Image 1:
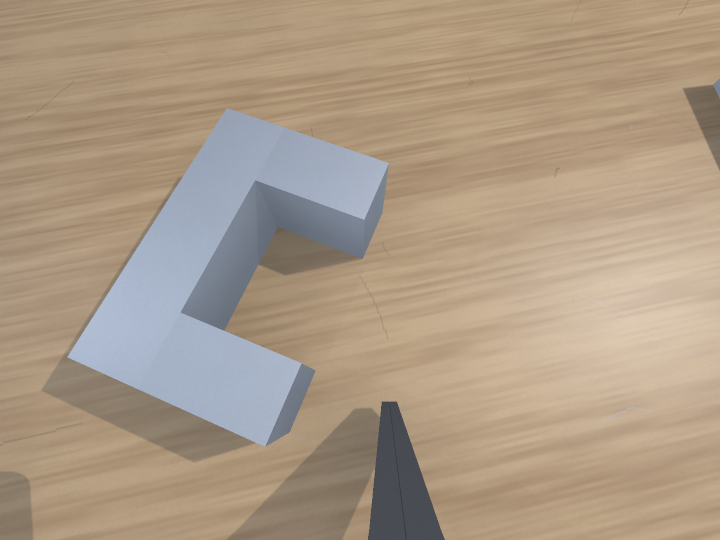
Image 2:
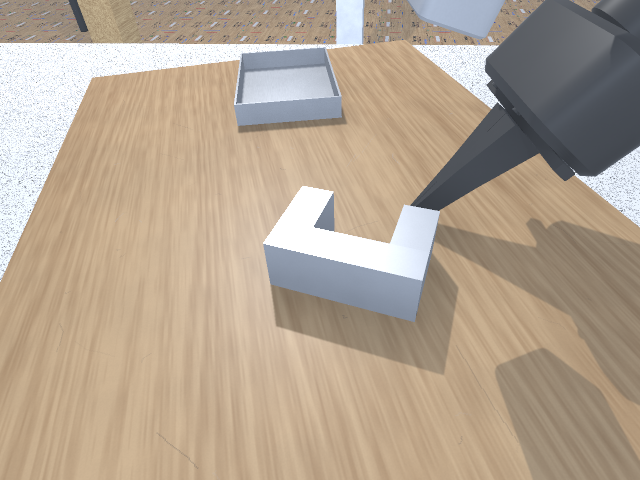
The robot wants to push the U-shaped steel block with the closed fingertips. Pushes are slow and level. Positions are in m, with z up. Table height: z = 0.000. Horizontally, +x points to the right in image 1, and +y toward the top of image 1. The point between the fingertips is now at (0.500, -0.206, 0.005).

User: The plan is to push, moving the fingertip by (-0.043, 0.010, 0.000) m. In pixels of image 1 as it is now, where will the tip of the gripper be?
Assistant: (259, 383)

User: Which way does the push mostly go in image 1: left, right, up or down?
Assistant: left

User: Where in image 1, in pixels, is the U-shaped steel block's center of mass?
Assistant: (244, 264)

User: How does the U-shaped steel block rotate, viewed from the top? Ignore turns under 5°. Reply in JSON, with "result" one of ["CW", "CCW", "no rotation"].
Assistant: {"result": "CW"}

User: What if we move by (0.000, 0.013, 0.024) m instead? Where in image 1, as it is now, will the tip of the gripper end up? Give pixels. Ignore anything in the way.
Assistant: (393, 369)

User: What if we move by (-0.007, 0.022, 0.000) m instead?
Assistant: (366, 345)

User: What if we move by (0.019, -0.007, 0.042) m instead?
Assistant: (491, 460)

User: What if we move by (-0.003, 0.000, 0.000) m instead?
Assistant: (379, 414)
